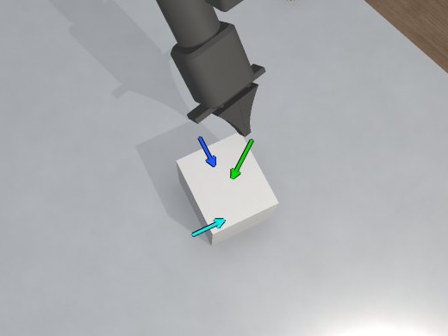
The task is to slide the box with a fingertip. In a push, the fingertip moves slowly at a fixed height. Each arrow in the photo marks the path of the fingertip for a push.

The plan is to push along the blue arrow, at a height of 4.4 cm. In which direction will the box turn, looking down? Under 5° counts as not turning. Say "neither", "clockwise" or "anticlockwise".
neither
